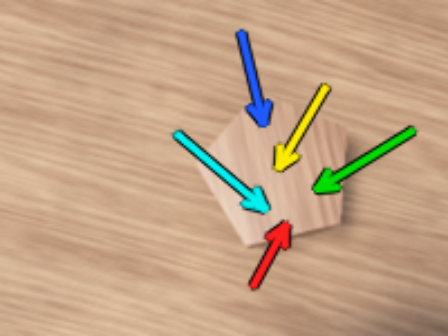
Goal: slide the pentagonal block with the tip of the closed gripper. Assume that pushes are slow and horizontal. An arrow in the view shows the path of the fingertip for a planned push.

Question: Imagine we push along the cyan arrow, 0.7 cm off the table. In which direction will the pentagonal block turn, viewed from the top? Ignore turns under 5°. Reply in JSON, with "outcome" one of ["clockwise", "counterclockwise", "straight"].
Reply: {"outcome": "counterclockwise"}
